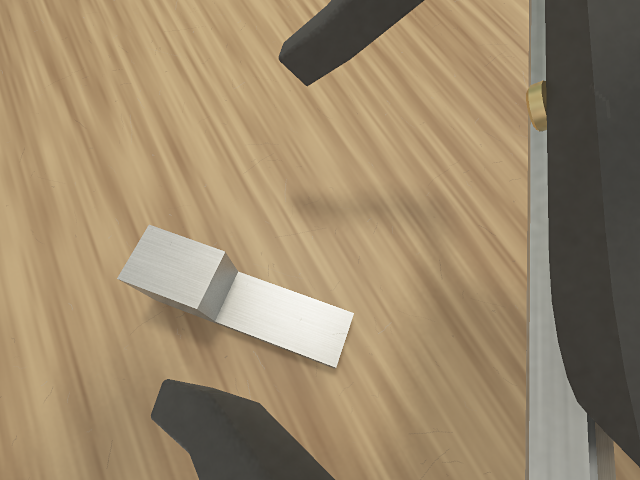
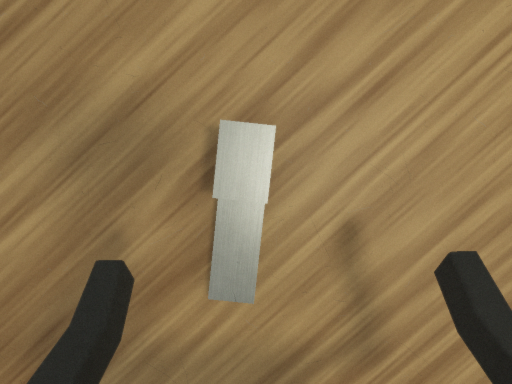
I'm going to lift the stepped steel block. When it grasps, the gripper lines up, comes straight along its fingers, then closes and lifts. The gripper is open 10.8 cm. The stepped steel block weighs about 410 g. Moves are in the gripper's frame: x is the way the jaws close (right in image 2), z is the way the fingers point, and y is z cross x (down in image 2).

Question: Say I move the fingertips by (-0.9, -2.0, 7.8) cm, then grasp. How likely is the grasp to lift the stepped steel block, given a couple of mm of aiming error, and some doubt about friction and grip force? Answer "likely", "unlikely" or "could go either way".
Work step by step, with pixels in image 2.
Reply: Open fingertips: (133, 92) and (374, 86)
Their height above the table: 4.2 cm
Way in: clear.
Between the pads: nothing. They close 0.4 cm to the side of it.
Answer: unlikely

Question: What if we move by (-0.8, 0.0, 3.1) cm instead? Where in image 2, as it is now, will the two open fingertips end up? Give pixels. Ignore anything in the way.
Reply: (125, 202) and (393, 195)

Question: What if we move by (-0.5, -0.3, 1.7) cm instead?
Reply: (123, 225) and (412, 218)
